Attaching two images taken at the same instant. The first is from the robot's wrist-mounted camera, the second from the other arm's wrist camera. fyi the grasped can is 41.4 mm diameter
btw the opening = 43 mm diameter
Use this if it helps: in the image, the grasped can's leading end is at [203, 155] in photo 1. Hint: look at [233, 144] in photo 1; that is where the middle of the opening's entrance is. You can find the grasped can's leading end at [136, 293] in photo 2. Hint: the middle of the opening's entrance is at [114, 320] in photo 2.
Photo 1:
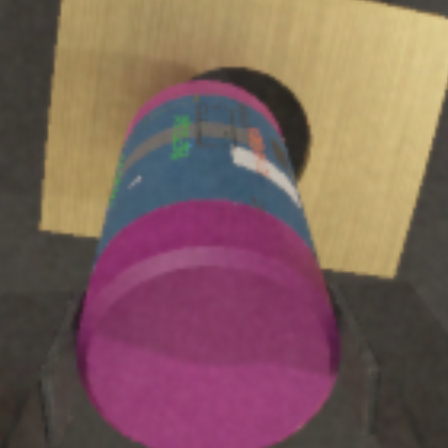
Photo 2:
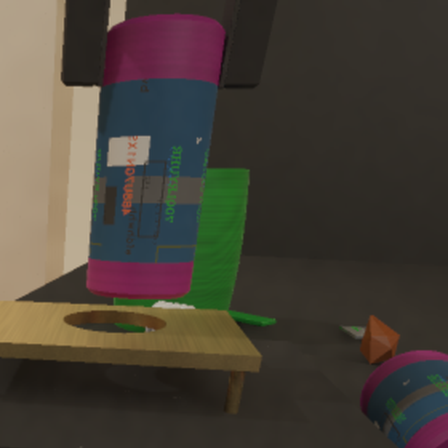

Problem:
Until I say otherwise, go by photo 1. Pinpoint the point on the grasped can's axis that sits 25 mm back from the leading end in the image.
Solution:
[204, 196]
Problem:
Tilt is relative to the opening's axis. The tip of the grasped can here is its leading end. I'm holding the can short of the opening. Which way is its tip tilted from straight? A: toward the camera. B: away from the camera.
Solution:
A
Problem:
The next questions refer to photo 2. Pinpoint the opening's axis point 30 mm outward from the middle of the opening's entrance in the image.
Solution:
[121, 244]
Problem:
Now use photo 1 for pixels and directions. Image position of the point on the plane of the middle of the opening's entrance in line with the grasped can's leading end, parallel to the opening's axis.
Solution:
[203, 142]
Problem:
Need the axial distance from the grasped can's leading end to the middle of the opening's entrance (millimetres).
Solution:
11.5
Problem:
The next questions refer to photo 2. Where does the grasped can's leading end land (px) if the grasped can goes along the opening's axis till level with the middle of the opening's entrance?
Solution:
[133, 321]
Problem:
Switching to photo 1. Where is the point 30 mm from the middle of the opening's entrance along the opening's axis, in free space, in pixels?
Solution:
[238, 183]
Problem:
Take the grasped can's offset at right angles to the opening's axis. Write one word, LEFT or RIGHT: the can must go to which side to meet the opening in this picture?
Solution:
RIGHT
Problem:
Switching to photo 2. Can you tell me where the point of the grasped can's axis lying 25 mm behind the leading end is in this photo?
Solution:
[143, 227]
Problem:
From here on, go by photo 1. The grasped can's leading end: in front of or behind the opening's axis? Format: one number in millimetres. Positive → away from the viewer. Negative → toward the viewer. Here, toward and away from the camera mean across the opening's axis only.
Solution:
-1.3
